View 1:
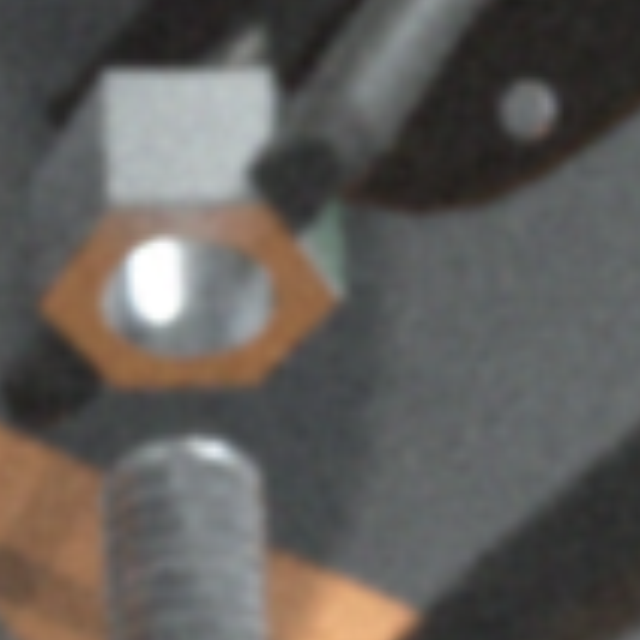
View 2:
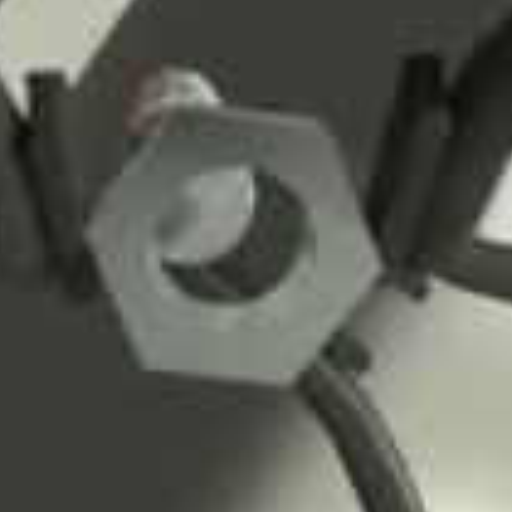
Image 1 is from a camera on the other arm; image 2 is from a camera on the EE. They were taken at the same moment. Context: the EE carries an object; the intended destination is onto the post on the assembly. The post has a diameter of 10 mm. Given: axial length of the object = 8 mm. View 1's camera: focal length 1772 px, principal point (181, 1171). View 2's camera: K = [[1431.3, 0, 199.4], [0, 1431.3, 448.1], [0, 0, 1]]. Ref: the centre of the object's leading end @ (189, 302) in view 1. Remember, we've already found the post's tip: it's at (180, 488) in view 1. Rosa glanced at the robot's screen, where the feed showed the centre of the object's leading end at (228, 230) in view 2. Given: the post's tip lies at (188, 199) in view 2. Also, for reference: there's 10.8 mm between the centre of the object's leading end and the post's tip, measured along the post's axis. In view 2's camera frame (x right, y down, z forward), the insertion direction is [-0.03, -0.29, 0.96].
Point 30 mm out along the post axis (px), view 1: (162, 60)
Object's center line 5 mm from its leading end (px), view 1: (186, 229)
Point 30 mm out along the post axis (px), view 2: (199, 270)
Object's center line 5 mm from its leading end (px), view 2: (231, 242)
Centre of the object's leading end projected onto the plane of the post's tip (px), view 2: (221, 209)
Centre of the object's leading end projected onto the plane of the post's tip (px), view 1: (196, 464)

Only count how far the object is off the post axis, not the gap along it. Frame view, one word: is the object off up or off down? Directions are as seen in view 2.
down

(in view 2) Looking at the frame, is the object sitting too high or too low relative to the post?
Too low

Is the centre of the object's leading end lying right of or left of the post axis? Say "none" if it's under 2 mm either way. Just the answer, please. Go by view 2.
Right
